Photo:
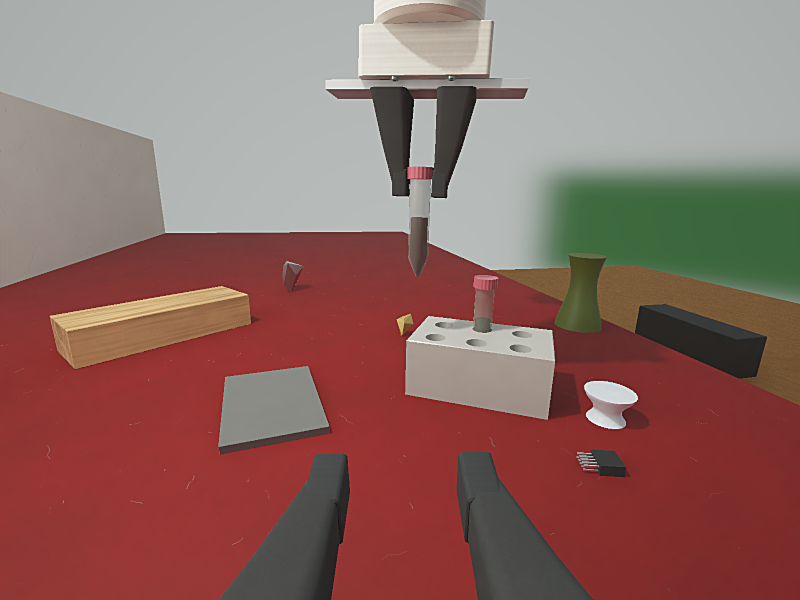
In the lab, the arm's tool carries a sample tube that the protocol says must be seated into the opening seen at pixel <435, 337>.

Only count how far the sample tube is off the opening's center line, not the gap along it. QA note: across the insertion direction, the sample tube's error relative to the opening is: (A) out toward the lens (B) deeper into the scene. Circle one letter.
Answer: B
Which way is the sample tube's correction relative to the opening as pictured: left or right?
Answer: Right
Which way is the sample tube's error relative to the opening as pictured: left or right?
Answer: Left
